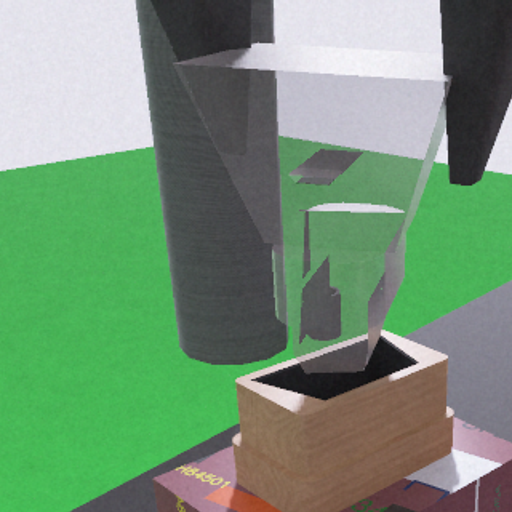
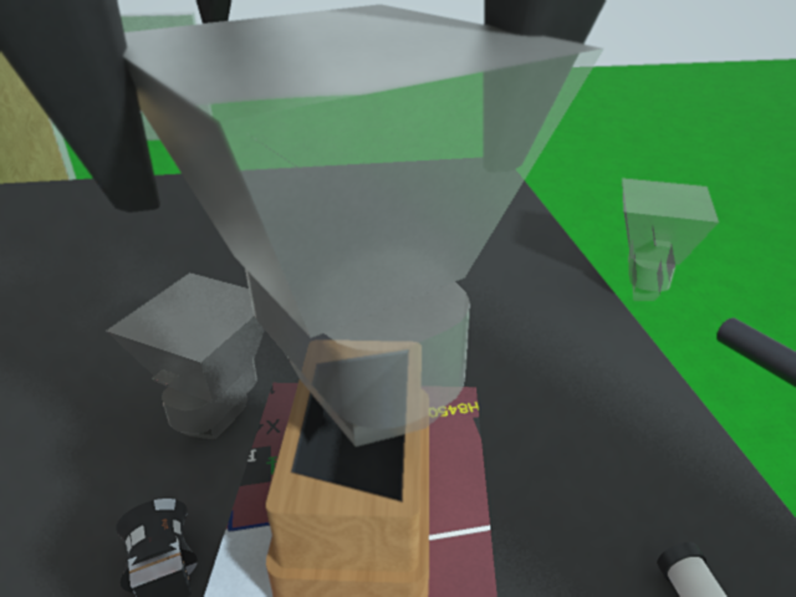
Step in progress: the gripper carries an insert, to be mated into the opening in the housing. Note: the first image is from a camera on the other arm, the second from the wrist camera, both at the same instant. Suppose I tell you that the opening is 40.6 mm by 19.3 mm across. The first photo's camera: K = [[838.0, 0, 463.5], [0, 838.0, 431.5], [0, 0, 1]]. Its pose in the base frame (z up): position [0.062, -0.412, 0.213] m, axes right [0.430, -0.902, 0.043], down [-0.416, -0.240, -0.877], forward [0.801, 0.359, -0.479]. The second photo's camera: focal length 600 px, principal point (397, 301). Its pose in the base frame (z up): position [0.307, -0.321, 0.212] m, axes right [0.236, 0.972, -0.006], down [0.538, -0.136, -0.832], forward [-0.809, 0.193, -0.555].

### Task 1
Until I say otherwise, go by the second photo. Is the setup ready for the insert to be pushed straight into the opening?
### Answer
No. Roll the insert 37 degrees clockwise, as seen from its top. Then push it straight in.
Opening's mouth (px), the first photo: (346, 367)
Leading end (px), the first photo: (346, 350)
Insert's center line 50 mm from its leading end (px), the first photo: (342, 134)
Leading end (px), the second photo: (355, 397)
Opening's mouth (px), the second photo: (355, 413)
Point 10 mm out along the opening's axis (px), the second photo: (353, 375)
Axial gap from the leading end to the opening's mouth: 5 mm
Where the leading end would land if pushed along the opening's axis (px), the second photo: (356, 414)
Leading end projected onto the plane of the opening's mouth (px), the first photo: (346, 367)
